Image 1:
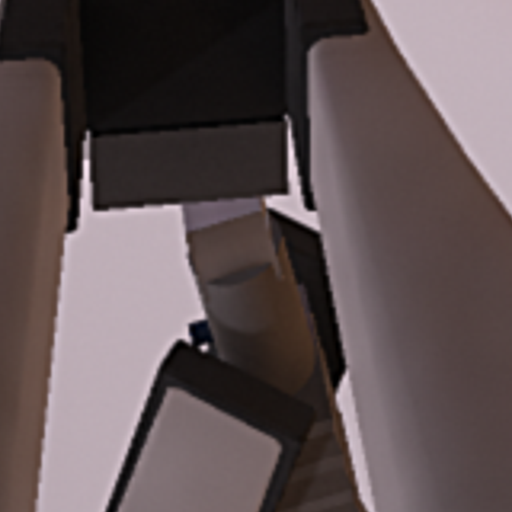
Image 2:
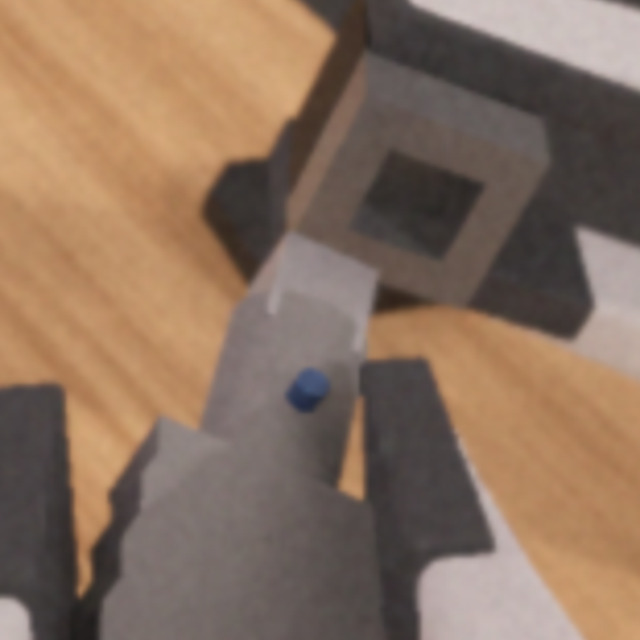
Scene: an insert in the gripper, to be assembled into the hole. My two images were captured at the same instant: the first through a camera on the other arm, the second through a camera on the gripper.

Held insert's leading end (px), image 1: (219, 196)
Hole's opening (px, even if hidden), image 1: (189, 147)
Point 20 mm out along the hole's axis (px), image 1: (196, 307)
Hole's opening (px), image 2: (416, 207)
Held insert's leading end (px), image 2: (313, 278)
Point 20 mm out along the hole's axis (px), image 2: (423, 334)
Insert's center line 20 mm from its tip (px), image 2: (271, 448)
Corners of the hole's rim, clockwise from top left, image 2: (390, 148), (487, 184), (441, 263), (346, 229)
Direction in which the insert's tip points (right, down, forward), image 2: [0.10, -0.68, 0.73]
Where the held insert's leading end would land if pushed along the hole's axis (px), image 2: (315, 199)
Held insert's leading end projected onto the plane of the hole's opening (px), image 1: (215, 97)

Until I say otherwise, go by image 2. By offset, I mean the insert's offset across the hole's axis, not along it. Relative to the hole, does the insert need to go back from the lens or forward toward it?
Back from the lens, 1.0 mm.

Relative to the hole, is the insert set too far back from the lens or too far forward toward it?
Too far forward toward the lens, 1.0 mm.

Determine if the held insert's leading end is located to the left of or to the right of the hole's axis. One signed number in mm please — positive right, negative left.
-9.7

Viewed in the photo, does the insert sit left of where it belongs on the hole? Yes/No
Yes

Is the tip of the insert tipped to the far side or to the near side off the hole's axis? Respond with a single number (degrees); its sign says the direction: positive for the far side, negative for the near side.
-9

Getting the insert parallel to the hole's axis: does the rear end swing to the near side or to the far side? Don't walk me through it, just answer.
Near side

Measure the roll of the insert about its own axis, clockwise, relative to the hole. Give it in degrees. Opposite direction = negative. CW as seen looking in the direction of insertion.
+3

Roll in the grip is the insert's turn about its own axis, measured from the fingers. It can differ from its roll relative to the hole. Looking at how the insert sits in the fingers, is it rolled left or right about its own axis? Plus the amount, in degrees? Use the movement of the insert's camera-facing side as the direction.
25° right
